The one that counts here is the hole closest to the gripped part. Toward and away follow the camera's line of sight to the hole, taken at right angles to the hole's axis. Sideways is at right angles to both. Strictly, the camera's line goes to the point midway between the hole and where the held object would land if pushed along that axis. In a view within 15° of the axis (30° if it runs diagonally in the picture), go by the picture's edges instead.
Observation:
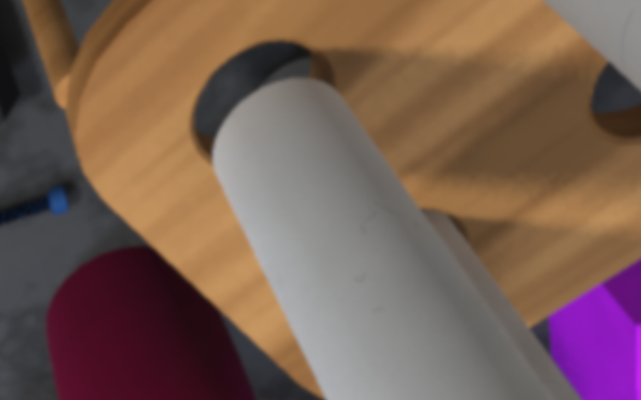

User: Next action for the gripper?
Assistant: It's lined up and straight, so guide it straight in.
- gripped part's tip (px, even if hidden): (277, 137)
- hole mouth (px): (261, 108)
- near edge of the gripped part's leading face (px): (252, 95)
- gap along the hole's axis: 0.0076 m
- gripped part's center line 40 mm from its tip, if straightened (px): (395, 338)
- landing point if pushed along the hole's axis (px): (260, 107)
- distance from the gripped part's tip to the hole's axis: 0.0002 m
